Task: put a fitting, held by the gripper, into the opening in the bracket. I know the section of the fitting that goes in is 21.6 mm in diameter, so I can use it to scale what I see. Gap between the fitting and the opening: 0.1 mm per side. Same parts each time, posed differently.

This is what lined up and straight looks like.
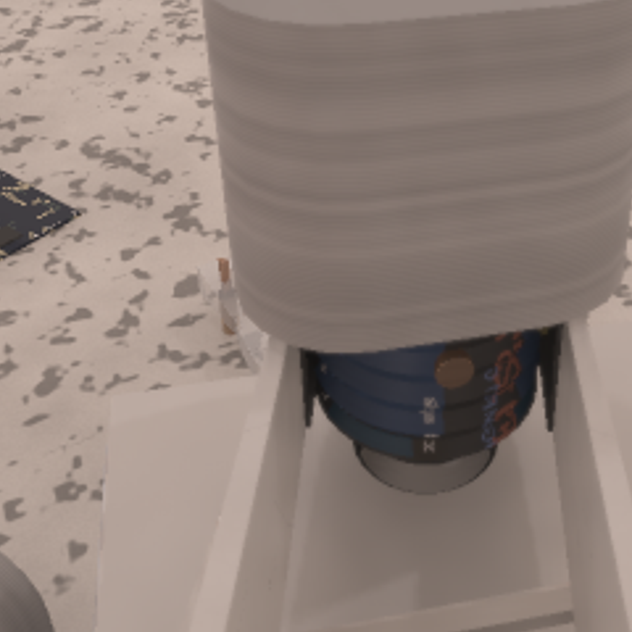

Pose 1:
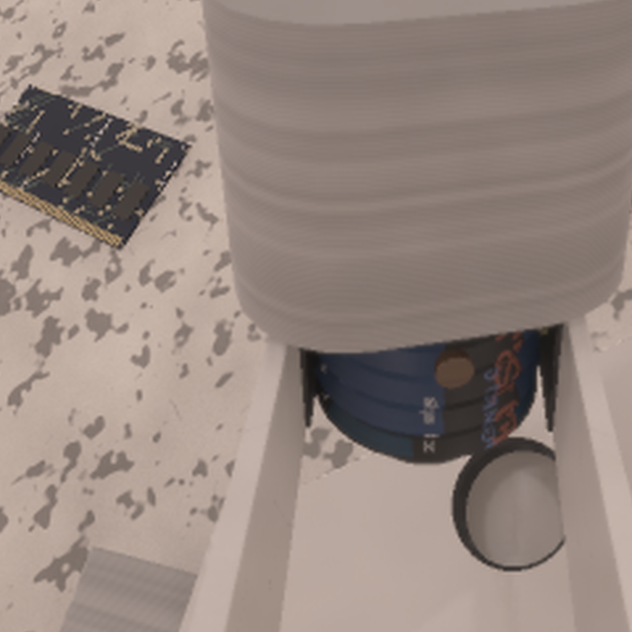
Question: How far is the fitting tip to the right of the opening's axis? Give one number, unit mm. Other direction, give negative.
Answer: -4.5
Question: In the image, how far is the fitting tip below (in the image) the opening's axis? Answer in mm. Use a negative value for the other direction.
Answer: -5.4
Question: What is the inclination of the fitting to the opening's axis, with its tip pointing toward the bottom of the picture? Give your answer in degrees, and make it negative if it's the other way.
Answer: 25
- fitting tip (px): [425, 415]

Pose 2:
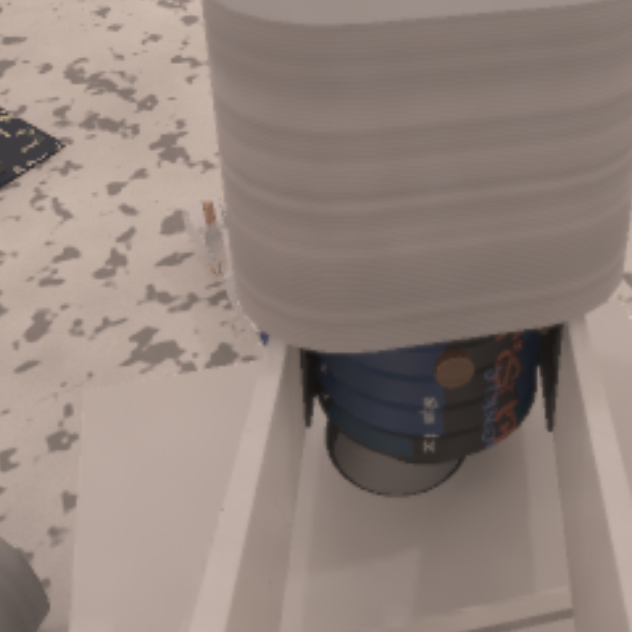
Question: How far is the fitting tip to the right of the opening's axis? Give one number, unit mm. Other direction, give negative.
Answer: 4.5
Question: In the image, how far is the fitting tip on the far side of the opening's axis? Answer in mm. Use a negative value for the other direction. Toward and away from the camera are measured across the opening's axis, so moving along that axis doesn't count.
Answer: 0.6
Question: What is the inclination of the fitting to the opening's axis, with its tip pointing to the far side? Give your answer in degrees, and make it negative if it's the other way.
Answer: -8
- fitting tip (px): [425, 415]

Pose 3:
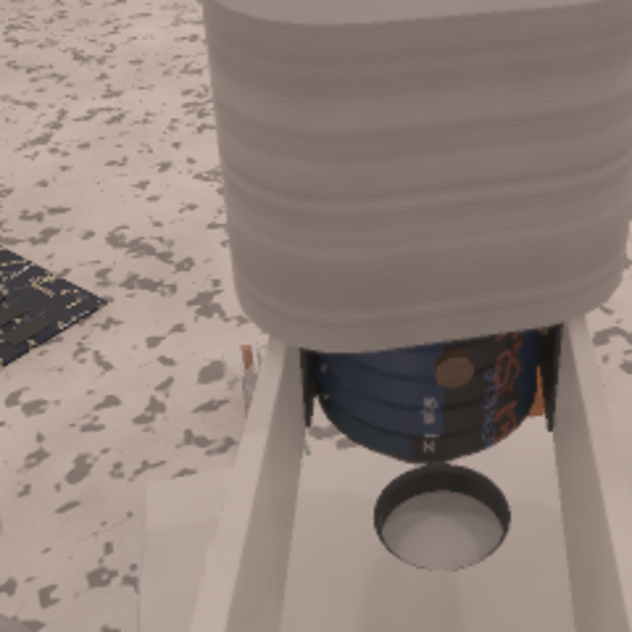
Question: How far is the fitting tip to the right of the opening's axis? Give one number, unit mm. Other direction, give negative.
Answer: -2.3
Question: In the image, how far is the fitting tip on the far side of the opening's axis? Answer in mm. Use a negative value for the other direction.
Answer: -2.3
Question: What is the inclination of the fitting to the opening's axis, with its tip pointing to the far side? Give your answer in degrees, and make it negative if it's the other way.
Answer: 4
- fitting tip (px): [425, 415]

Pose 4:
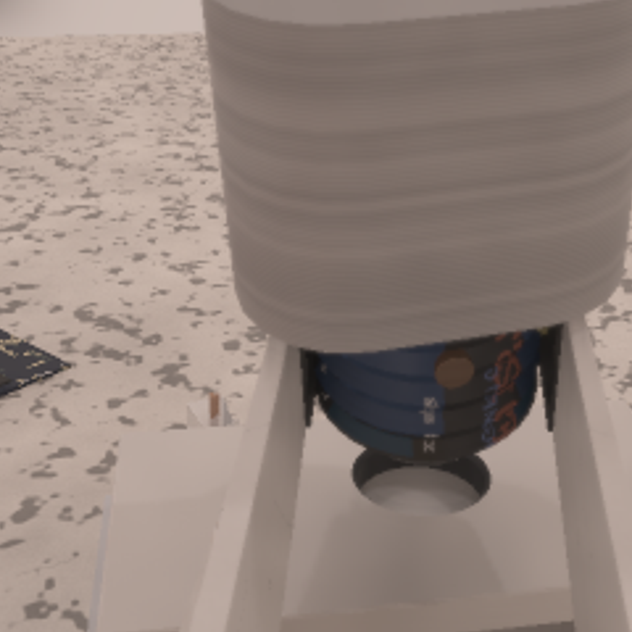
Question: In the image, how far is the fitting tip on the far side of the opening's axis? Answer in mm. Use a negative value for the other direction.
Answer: -6.2
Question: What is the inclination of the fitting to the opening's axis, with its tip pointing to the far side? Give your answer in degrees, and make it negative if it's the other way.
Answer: 16
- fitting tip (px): [425, 415]

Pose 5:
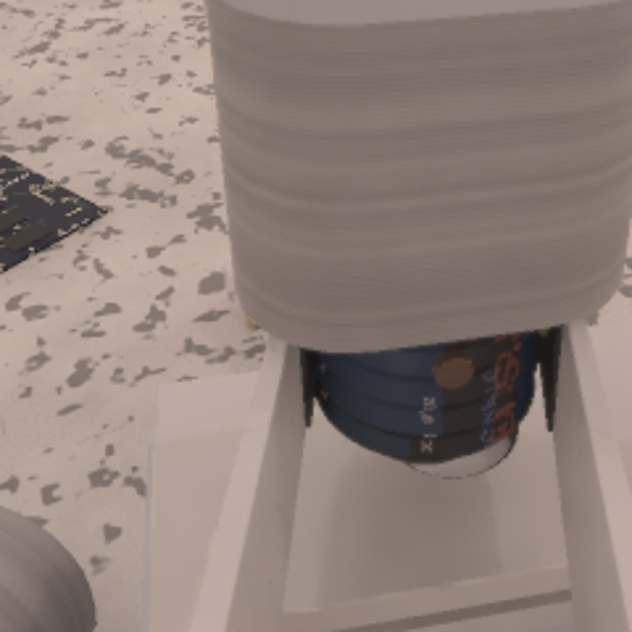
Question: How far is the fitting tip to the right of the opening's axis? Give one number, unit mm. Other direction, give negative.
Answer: -4.5
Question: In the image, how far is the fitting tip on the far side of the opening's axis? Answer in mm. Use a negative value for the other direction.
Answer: -9.4
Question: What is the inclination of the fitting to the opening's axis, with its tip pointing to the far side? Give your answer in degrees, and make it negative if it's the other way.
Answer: 0
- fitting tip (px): [423, 415]

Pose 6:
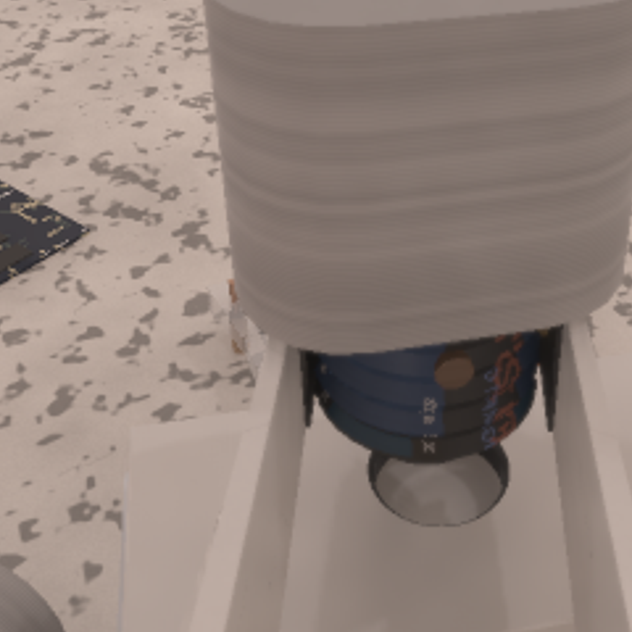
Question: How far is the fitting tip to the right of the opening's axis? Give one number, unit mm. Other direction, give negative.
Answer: -2.4
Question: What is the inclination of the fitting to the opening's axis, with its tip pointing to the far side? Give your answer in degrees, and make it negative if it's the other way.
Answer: 0
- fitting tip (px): [424, 415]

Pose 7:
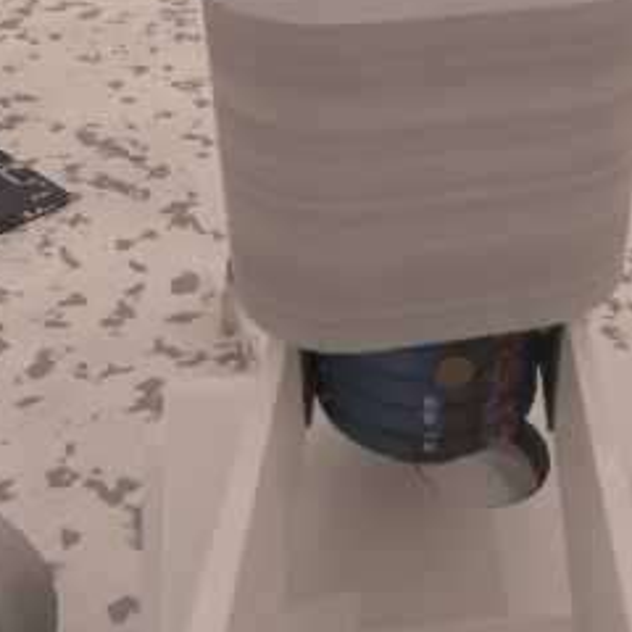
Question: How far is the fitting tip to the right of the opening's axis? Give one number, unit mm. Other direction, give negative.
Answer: -9.7
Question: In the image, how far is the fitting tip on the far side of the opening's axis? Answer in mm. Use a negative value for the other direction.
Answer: -2.6
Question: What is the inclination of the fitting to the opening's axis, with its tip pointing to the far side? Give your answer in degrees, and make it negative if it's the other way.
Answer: 3
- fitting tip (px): [425, 415]
